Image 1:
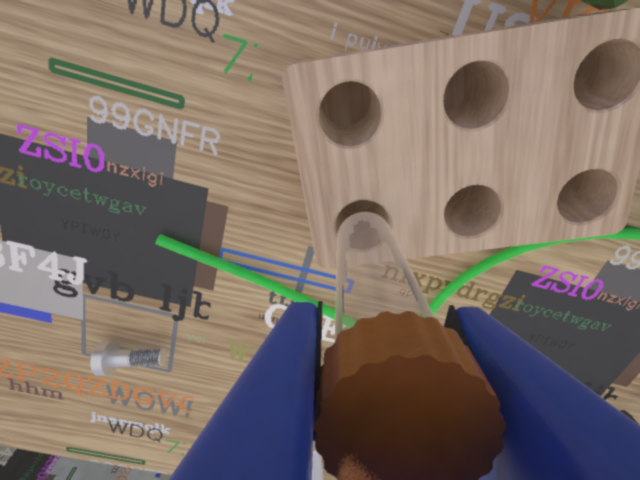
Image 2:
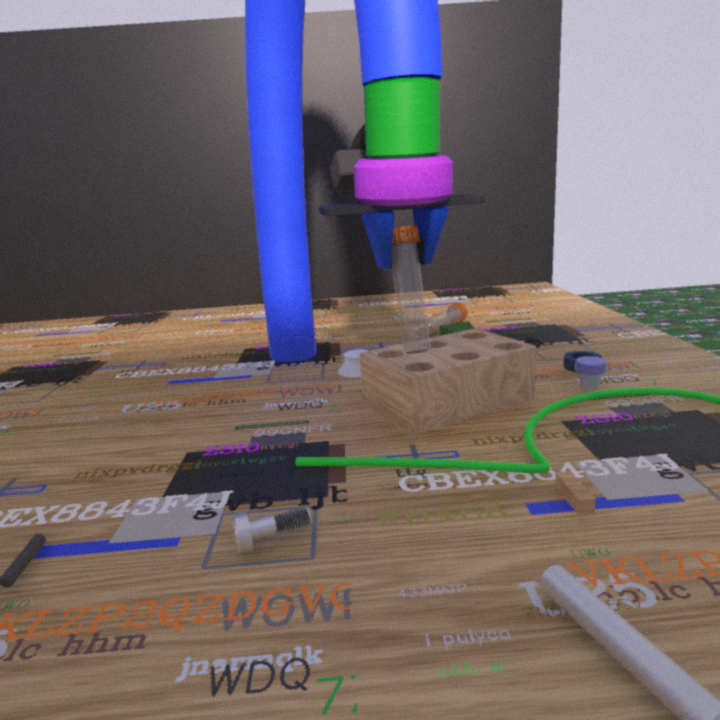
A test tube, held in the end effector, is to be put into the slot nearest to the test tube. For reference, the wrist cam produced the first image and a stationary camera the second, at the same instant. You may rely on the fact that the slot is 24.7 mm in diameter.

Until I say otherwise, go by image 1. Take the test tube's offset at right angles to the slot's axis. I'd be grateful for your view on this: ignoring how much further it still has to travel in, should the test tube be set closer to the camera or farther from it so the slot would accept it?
farther

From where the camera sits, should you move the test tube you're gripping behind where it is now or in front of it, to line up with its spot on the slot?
Behind

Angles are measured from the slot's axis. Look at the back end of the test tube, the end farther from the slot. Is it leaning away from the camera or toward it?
Toward it

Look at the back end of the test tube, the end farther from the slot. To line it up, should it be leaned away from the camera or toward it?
Away

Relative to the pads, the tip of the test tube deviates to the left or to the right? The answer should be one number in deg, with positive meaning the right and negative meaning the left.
1.8
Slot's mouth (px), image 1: (362, 226)
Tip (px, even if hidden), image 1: (364, 238)
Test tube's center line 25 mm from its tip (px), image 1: (369, 258)
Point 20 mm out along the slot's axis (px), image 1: (366, 247)
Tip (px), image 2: (417, 351)
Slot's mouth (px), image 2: (419, 366)
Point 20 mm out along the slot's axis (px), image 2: (418, 343)
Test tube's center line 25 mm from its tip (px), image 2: (413, 322)
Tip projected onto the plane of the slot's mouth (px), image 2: (418, 366)
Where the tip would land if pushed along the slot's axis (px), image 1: (361, 224)

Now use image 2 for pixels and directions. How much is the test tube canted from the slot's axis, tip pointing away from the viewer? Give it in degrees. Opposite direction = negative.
-8.9
